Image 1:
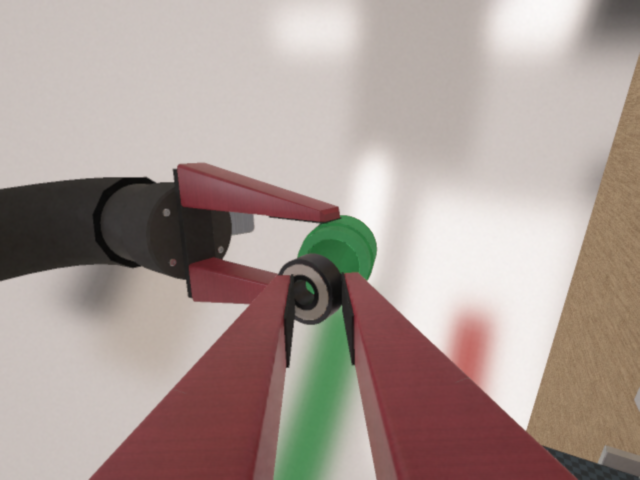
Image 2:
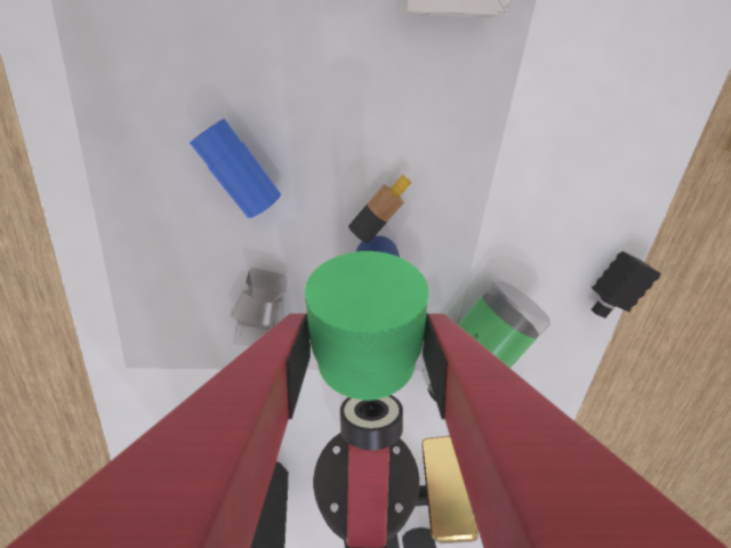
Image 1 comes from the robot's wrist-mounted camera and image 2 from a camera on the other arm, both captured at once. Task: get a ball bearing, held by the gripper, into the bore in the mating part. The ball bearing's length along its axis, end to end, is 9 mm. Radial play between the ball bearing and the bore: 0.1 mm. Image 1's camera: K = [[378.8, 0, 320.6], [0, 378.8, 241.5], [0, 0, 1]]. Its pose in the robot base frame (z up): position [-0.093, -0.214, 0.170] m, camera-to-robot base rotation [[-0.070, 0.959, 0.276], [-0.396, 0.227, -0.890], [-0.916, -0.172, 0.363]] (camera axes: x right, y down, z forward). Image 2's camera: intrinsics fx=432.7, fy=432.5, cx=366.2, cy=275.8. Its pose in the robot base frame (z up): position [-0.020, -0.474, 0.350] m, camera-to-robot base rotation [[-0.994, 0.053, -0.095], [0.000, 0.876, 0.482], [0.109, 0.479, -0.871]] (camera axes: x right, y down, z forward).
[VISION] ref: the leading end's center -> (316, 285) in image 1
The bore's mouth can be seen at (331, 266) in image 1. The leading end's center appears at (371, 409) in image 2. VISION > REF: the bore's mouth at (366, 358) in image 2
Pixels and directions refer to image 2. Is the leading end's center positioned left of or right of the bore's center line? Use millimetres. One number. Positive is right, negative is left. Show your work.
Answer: Leading end at (371, 409), bore at (366, 358)
Gap along the axis ≈ 31.9 mm
Pushed straight in, it lands at (372, 358)
Its miss has a component of 5.4 px right
Scale that way ≈ 2.79 px/mm
Offset = 5.4 / 2.79 = 1.9 mm
Answer: 1.9

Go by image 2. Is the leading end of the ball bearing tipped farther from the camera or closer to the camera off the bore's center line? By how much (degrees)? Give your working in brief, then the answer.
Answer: Leading end at (371, 409)
10 mm back along its center line: (371, 429)
If it were straight, that would be at (371, 423)
The difference has a component of 7.1 px closer to the camera
At about 2.17 px/mm, that's 7.1 / 2.17 = 3.3 mm
Its rear end leans asin(3.3 / 10) = 19° that way, so its leading end points farther from the camera
Answer: farther, 19 deg

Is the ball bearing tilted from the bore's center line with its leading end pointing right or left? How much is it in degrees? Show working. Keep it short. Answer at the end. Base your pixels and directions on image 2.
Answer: Leading end at (371, 409)
10 mm back along its center line: (371, 429)
If it were straight, that would be at (371, 423)
The difference has a component of 0.4 px right
At about 2.4 px/mm, that's 0.4 / 2.4 = 0.2 mm
Its rear end leans asin(0.2 / 10) = 1° that way, so its leading end points left
Answer: left, 1 deg
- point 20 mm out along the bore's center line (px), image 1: (322, 280)
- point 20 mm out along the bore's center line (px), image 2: (366, 391)
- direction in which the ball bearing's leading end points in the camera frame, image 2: [-0.01, -0.94, -0.35]
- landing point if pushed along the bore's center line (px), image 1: (331, 262)
